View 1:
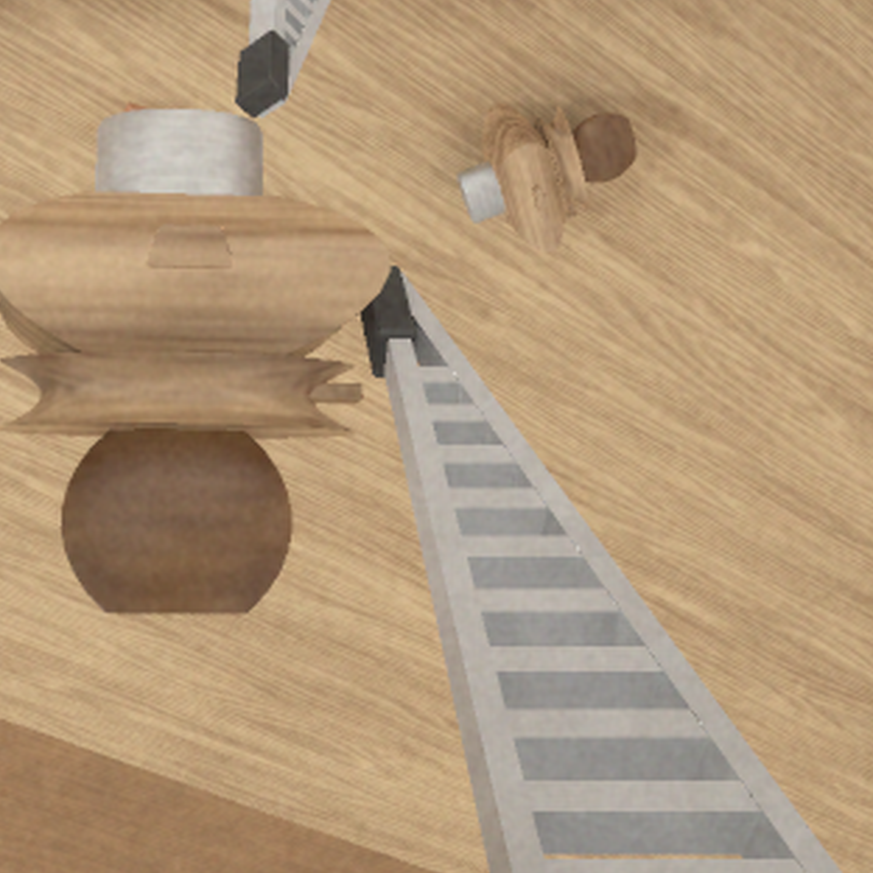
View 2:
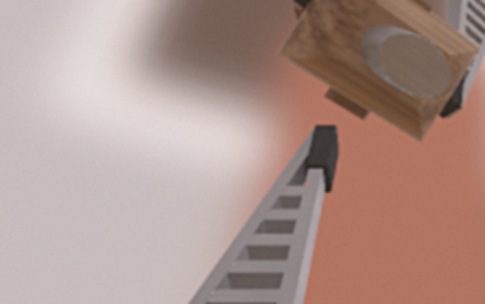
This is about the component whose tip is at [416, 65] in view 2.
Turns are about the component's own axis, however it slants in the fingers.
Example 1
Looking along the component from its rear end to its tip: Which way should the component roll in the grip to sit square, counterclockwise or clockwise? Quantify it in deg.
Counterclockwise, 5 deg
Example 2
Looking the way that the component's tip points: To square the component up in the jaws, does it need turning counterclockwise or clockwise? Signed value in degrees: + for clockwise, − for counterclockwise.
-5
